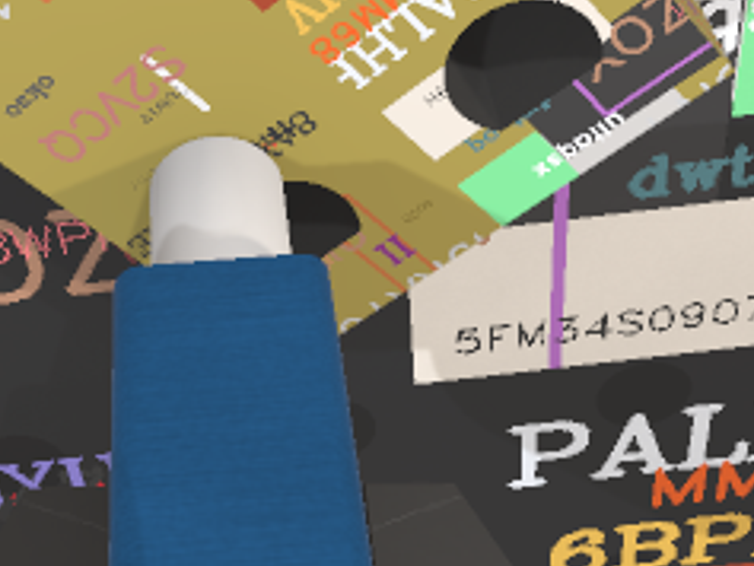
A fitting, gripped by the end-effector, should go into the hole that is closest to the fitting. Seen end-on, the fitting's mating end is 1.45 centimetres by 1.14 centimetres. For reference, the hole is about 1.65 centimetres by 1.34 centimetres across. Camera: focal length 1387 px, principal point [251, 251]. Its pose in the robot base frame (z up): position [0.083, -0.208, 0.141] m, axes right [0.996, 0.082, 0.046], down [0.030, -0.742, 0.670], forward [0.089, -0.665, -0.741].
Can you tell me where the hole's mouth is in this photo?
[288, 237]
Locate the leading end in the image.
[216, 186]
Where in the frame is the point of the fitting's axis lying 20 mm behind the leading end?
[224, 315]
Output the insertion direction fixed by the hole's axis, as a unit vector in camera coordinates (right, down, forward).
[-0.05, -0.67, 0.74]
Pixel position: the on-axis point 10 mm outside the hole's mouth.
[294, 298]
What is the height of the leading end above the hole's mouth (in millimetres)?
0.3 mm
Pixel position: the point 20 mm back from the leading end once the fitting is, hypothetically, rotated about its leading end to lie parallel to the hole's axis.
[221, 315]
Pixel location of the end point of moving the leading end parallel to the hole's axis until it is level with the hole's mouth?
[216, 184]
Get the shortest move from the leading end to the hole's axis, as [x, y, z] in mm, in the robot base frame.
[8.7, -7.3, 0.0]
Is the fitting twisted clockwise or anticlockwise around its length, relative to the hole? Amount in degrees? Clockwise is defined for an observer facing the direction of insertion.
Clockwise, 40°
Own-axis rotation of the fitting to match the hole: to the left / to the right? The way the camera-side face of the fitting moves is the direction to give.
Left
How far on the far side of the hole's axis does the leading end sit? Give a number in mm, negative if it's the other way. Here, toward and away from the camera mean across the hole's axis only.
-8.4
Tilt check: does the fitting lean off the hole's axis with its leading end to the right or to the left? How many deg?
Left, 1°
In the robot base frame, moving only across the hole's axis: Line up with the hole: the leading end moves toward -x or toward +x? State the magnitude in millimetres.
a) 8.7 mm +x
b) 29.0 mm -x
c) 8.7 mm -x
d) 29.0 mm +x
a
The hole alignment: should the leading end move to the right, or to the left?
Right
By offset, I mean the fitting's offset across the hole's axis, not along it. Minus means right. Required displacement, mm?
-7.6 mm
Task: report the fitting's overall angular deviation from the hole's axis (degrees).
1°
